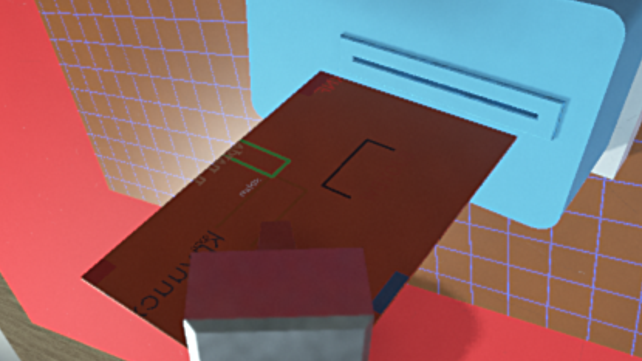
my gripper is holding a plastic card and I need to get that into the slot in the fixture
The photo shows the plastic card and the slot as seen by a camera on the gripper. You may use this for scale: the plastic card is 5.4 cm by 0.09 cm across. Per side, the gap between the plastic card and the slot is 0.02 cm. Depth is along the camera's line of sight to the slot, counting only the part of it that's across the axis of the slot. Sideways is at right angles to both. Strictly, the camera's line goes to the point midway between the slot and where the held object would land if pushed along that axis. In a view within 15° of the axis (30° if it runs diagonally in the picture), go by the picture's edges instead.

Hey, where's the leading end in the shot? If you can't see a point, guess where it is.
[411, 101]
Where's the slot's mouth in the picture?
[438, 85]
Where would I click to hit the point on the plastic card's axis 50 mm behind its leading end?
[293, 223]
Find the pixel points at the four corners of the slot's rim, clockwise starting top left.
[356, 57], [533, 113], [532, 117], [355, 61]
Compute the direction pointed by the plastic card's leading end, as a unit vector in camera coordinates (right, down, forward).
[0.61, -0.61, 0.51]
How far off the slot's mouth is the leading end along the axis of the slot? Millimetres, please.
19 mm
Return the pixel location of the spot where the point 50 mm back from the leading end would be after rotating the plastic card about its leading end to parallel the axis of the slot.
[292, 209]
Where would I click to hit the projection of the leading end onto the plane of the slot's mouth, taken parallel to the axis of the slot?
[447, 69]
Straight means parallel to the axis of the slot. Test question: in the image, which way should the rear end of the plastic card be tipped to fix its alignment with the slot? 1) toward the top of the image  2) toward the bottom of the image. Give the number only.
1
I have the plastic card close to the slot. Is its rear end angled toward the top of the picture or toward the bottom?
Bottom
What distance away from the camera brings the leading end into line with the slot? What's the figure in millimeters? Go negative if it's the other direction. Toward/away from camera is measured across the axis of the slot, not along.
6
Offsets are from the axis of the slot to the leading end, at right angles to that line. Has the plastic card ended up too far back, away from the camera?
No
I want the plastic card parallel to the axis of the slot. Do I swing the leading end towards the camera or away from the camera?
away
